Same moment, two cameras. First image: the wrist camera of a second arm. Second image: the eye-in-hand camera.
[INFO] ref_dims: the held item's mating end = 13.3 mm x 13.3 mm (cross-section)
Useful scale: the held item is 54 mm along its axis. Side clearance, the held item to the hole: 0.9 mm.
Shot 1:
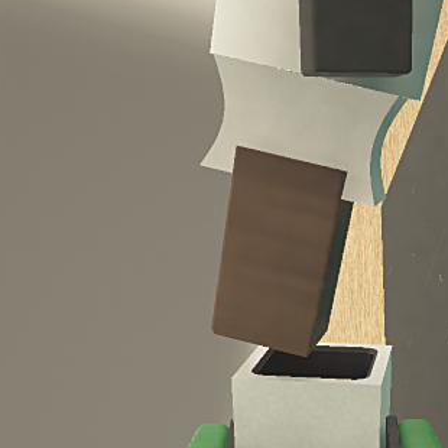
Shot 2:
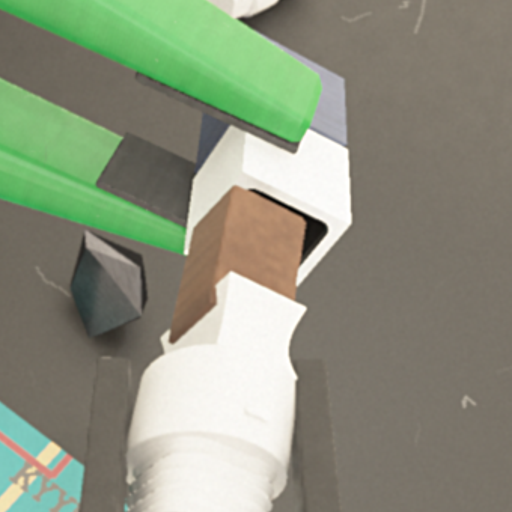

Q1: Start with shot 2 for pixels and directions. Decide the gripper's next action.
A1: Tilt the held item's back end 5.1 degrees to the right and 10.2 degrees nearer to the camera, pivoting on its tip. Turn it 2.0 degrees anticlockwise, as seen from its back end. Move the held item 2.8 mm to the right and 7.5 mm further from the camera. Then slide it straight in.
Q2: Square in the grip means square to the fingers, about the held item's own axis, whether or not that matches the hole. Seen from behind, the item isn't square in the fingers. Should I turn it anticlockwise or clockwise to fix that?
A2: anticlockwise
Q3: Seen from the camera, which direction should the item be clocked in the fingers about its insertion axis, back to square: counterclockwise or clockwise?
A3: counterclockwise
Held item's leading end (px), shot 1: (271, 333)
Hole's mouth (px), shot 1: (317, 360)
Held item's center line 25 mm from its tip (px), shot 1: (306, 133)
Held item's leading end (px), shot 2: (248, 222)
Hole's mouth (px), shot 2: (265, 238)
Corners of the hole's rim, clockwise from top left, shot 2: (248, 188), (329, 227), (280, 285), (203, 249)
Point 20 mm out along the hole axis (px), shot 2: (261, 324)
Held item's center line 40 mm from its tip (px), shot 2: (207, 448)
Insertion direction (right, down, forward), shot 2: [0.06, -0.69, 0.72]
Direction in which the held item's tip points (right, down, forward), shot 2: [0.15, -0.80, 0.58]
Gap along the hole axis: 5.2 mm
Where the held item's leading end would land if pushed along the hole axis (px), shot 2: (250, 202)
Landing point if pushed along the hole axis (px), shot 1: (272, 370)
